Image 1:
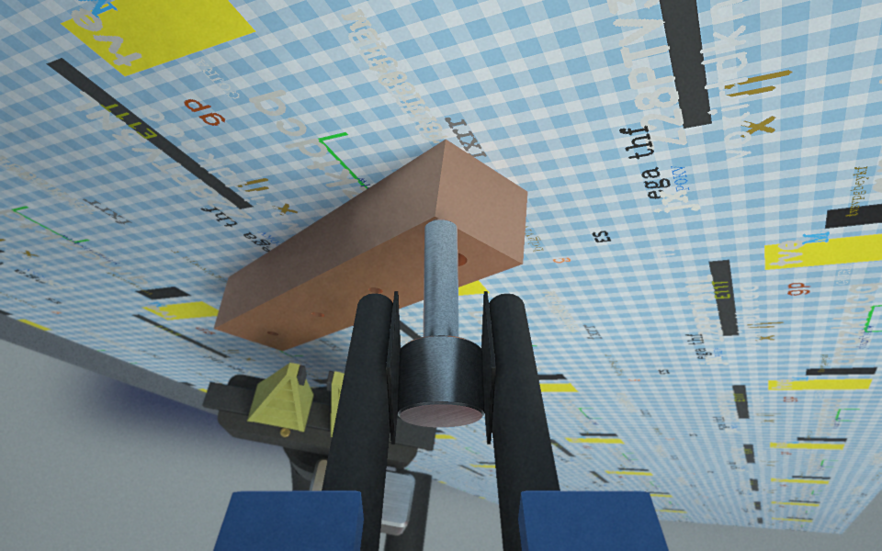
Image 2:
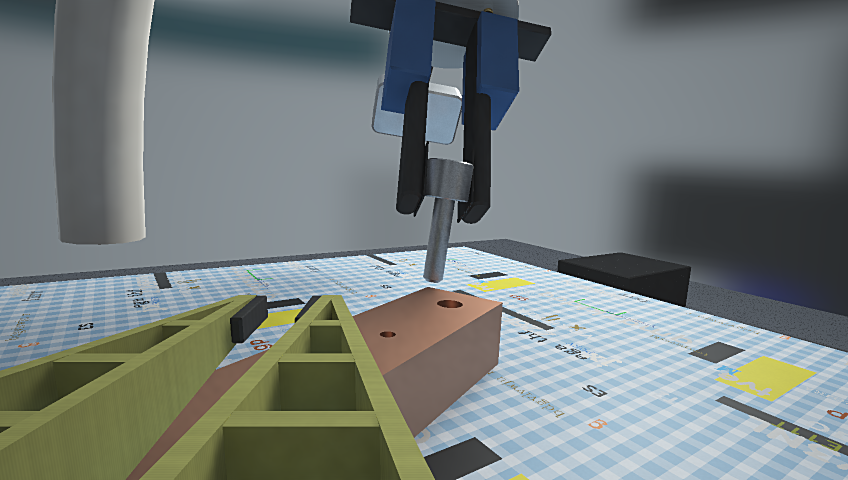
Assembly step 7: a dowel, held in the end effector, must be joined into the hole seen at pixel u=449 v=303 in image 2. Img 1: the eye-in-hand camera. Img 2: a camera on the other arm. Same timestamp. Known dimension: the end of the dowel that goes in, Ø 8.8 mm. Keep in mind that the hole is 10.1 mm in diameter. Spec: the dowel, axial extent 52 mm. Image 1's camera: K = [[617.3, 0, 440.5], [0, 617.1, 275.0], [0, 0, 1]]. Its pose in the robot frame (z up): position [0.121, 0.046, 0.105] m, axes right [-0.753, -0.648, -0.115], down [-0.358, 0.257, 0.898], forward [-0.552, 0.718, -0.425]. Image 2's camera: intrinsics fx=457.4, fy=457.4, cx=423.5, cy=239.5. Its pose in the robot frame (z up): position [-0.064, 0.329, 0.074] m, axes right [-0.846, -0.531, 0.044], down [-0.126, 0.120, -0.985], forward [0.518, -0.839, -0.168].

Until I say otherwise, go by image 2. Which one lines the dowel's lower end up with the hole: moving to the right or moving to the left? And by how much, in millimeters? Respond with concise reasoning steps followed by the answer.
Leading end at (432, 281), hole at (449, 303)
Gap along the axis ≈ 2.4 mm
Pushed straight in, it lands at (432, 286)
Its miss has a component of 18.4 px to the left
Scale that way ≈ 2.43 px/mm
Offset = 18.4 / 2.43 = 7.6 mm
Answer: right, 7.6 mm

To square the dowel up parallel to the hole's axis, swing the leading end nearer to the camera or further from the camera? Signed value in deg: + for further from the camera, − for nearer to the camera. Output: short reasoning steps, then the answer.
If it were straight, the dowel would be seen about 75° from end-on
It's seen about 80° from end-on
Its back end leans 80 - 75 = 5° further from the camera, so its leading end points nearer to the camera
Answer: +5

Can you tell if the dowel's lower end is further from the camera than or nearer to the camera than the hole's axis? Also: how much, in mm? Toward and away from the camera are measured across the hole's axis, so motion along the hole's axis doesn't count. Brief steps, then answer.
Image 2: leading end at (432, 281), hole at (449, 303)
Image 1: leading end at (441, 224), hole at (450, 259)
Let g be the gap along the axis, d the offset away from image 2's camera, and s the offset to the right in image 2
s ≈ -7.6 mm
In image 2 it looks 9.3 mm out along the axis: 0.95 g + 0.3 d + 0.01 s = 9.3
In image 1 it looks -8.9 mm out along the axis: 0.89 g - 0.44 d + 0.07 s = -8.9
Solving: g = 2.4 mm, d = 23.8 mm
Answer: further, 23.8 mm
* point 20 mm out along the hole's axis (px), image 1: (443, 319)
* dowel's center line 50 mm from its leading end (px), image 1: (441, 406)
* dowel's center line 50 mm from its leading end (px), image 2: (449, 167)
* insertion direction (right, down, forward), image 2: [-0.04, 0.98, 0.17]
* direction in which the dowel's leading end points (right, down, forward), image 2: [-0.15, 0.98, 0.09]
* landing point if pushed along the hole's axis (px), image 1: (442, 216)

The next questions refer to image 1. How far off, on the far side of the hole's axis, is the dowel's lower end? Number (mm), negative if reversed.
-24.4
